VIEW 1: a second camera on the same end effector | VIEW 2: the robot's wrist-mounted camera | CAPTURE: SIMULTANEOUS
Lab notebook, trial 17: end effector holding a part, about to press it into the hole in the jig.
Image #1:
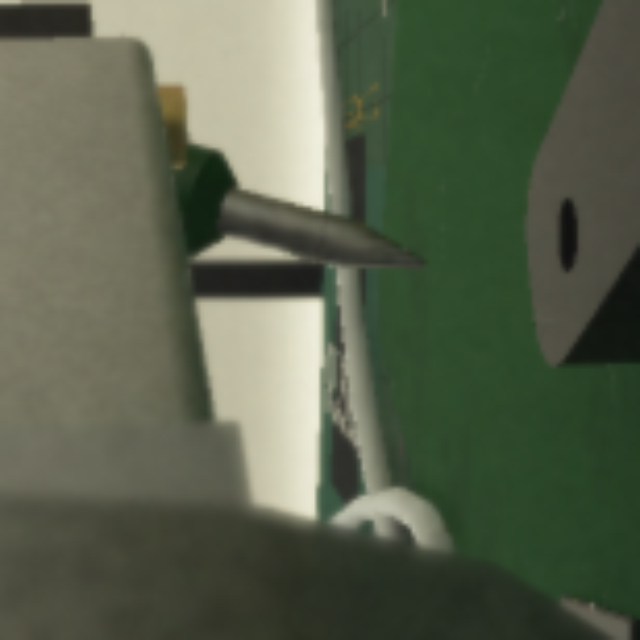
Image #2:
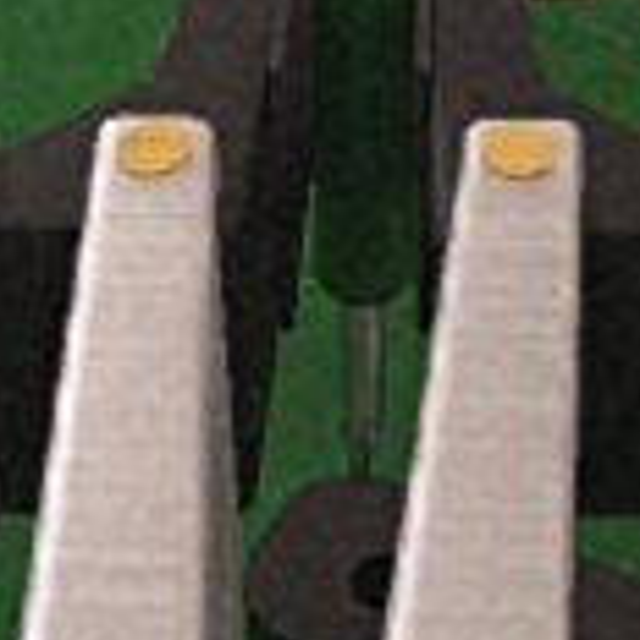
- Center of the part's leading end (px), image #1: [424, 263]
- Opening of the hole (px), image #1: [567, 235]
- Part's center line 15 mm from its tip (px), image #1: [240, 214]
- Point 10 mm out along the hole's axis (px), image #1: [440, 238]
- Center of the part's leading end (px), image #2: [360, 493]
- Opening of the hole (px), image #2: [382, 581]
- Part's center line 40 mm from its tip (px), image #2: [367, 15]
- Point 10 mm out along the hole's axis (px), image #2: [381, 494]
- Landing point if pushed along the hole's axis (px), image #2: [361, 591]
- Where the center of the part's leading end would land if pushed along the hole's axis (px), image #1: [566, 260]

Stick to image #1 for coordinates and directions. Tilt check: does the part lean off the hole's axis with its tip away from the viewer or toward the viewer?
Toward

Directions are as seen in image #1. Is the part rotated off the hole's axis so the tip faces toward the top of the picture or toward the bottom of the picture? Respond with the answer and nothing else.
Down

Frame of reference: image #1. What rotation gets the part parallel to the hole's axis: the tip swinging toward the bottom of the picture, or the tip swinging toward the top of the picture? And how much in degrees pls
Up, 15.1 deg

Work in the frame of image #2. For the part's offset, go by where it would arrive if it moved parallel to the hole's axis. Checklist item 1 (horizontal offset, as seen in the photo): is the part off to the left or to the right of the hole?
Left

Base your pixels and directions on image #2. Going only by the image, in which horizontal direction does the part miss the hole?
Leftward
